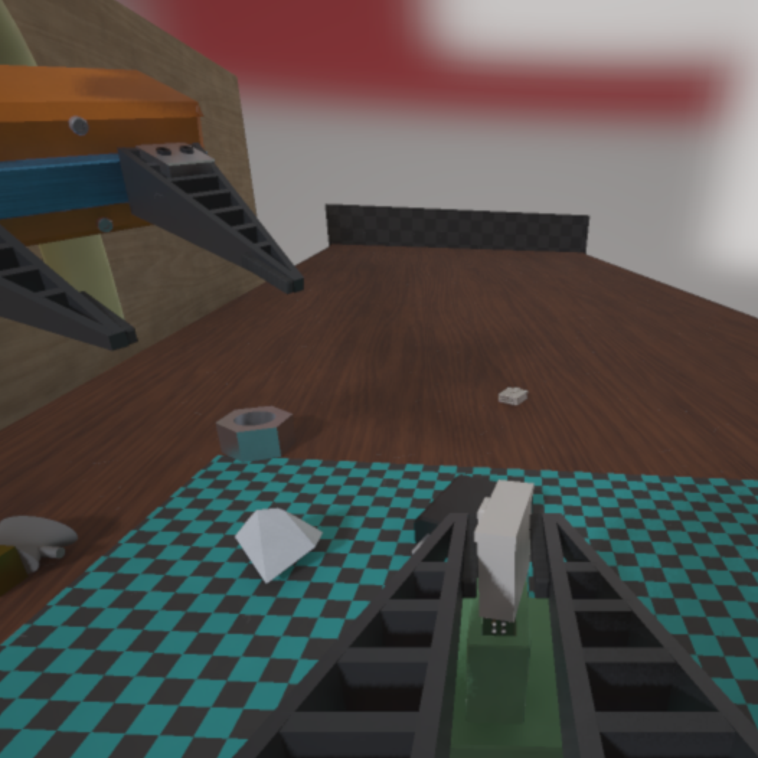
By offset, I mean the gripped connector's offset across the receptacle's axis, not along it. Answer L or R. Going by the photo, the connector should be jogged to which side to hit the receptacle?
L
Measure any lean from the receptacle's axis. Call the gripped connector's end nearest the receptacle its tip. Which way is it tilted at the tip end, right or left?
right
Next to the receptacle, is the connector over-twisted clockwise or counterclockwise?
clockwise
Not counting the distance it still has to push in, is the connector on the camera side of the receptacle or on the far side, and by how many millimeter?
On the camera side, 7.3 mm.
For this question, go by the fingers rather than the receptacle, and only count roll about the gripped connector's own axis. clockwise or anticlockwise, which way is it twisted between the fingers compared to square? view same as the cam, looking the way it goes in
clockwise
